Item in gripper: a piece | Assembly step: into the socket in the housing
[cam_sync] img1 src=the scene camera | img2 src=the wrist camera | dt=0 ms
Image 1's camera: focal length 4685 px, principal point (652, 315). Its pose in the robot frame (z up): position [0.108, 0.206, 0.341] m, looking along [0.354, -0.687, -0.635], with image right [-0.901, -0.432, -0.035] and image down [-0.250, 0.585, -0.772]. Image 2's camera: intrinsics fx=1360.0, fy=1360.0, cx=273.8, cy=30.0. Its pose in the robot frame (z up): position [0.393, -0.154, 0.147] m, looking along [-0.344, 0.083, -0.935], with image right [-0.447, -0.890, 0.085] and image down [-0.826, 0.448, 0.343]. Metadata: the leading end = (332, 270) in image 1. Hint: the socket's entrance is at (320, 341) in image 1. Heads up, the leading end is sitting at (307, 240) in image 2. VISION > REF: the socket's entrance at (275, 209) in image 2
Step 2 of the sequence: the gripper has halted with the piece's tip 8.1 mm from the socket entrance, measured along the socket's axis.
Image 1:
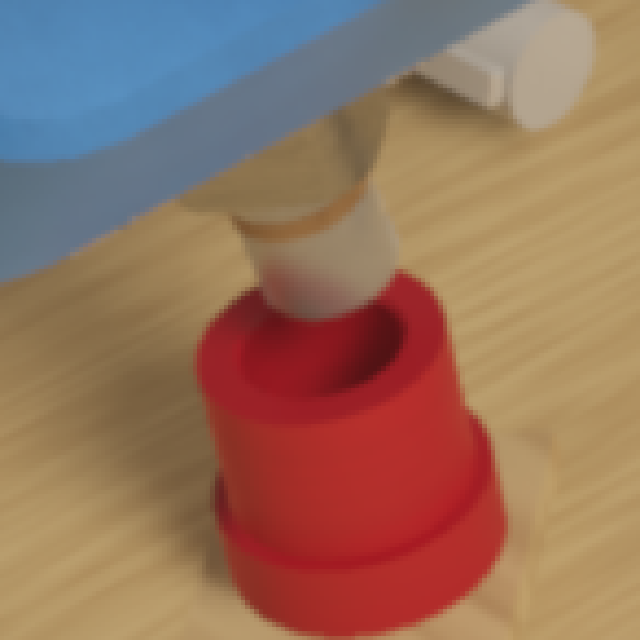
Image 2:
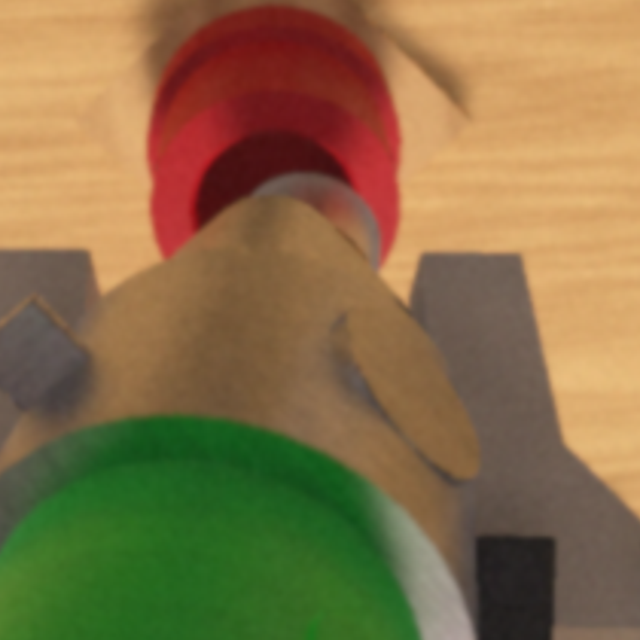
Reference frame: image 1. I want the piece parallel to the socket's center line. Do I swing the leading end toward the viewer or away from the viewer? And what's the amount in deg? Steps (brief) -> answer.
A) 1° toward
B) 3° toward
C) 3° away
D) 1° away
Leading end at (332, 270)
10 mm back along its center line: (304, 204)
If it were straight, that would be at (315, 198)
The difference has a component of 2.7 px toward the viewer
At about 5.44 px/mm, that's 2.7 / 5.44 = 0.5 mm
Its back end leans asin(0.5 / 10) = 3° that way, so its leading end points away from the viewer
Answer: B

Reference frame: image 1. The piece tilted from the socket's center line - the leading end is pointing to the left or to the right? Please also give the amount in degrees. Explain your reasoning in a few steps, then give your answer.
Leading end at (332, 270)
10 mm back along its center line: (304, 204)
If it were straight, that would be at (315, 198)
The difference has a component of 11.9 px to the left
At about 9.24 px/mm, that's 11.9 / 9.24 = 1.3 mm
Its back end leans asin(1.3 / 10) = 7° that way, so its leading end points to the right
Answer: 7° right

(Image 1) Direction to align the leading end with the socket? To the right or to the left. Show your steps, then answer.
Leading end at (332, 270), socket at (320, 341)
Gap along the axis ≈ 8.1 mm
Pushed straight in, it lands at (346, 327)
Its miss has a component of 28.1 px to the right
Scale that way ≈ 9.05 px/mm
Offset = 28.1 / 9.05 = 3.1 mm
Answer: left

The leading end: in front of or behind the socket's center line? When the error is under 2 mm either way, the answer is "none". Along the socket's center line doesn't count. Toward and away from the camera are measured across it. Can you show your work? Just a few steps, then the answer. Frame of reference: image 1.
Image 1: leading end at (332, 270), socket at (320, 341)
Image 2: leading end at (307, 240), socket at (275, 209)
Let g be the gap along the axis, d the offset away from image 1's camera, and s the offset to the right in image 1
s ≈ 3.1 mm
In image 1 it looks 7.3 mm out along the axis: 0.79 g + 0.61 d = 7.3
In image 2 it looks 3.4 mm out along the axis: 0.39 g - 0.82 d + 0.42 s = 3.4
Solving: g = 8.2 mm, d = 1.3 mm
Answer: none
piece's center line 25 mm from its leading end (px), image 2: (278, 353)
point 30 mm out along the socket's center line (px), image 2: (278, 339)
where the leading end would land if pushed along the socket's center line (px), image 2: (305, 210)

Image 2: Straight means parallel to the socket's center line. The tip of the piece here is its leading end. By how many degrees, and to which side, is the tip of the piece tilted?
8° to the right
